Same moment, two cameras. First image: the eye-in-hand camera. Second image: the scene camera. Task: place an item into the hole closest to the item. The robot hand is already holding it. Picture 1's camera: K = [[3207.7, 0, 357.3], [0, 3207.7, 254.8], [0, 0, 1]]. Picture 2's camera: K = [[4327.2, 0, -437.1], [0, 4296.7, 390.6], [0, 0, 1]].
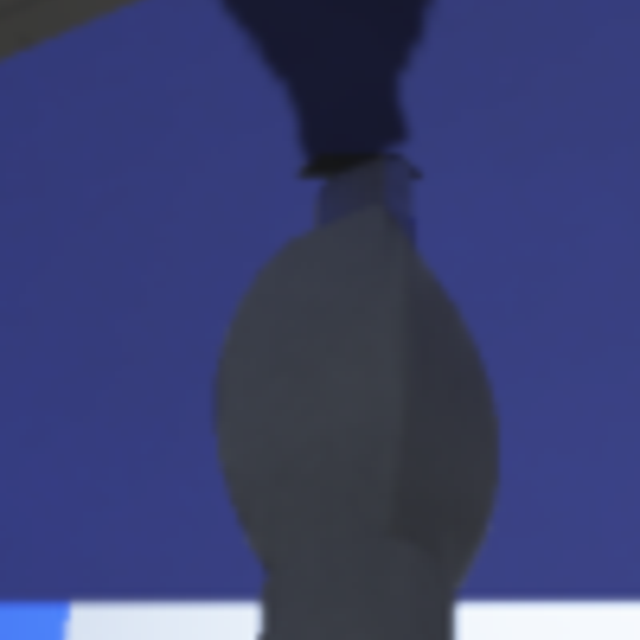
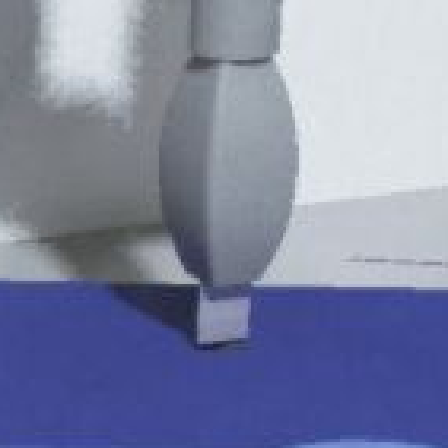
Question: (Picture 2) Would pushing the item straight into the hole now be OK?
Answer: Not yet. Twist the item 28.6 degrees clockwise, as seen from its rear end. Then guide it straight in.

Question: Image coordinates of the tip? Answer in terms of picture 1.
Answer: [358, 176]

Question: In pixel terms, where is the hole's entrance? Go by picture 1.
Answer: [359, 166]

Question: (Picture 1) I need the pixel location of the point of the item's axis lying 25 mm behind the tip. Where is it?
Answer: [358, 564]

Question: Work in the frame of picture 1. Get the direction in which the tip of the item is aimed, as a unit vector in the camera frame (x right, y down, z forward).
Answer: [0.00, -0.65, 0.76]

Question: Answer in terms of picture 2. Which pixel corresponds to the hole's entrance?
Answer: [219, 347]

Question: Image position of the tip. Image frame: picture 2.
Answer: [219, 338]

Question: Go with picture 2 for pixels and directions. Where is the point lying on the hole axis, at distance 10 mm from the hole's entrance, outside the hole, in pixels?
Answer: [224, 242]

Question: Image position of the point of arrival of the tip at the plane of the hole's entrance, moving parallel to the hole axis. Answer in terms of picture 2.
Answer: [219, 347]

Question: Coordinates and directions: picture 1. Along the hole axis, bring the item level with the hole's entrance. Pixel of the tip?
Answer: [358, 166]
